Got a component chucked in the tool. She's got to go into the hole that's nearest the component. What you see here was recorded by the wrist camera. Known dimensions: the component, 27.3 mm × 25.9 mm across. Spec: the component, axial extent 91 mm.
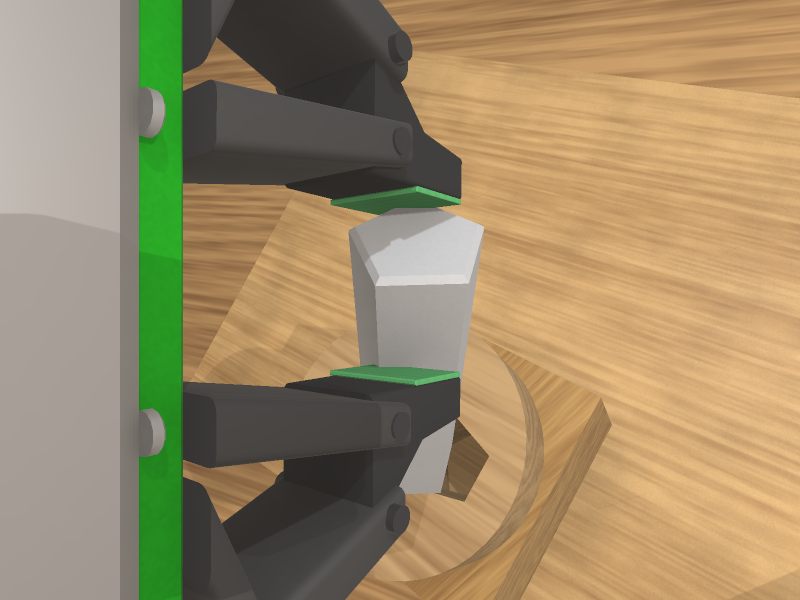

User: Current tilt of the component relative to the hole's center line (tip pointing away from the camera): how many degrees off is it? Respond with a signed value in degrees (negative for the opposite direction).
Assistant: +18
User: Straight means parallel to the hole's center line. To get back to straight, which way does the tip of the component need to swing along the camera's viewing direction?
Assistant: Toward the camera
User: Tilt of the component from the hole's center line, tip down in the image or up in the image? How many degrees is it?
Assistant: 27° down
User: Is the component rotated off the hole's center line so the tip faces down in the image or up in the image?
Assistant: Down
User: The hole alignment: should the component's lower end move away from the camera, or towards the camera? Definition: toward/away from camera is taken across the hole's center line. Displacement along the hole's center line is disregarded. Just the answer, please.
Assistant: Away
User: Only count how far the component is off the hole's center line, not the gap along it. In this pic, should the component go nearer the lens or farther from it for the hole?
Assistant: Farther
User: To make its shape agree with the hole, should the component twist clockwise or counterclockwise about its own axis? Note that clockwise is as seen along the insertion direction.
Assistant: Clockwise
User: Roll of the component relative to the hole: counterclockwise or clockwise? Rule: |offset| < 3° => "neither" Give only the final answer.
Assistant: Counterclockwise
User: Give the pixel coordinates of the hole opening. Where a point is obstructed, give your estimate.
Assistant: (447, 459)
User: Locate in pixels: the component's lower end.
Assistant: (410, 460)
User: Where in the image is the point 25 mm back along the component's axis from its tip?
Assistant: (412, 418)
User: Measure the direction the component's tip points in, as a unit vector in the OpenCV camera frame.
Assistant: [0.00, 0.68, 0.73]
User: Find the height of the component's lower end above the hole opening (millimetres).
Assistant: 40
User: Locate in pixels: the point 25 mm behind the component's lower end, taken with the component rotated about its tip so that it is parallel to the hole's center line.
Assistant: (376, 453)
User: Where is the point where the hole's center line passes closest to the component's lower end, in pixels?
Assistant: (408, 450)
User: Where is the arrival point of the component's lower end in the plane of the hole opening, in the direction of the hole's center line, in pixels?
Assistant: (450, 467)
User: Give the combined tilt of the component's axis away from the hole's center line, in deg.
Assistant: 32
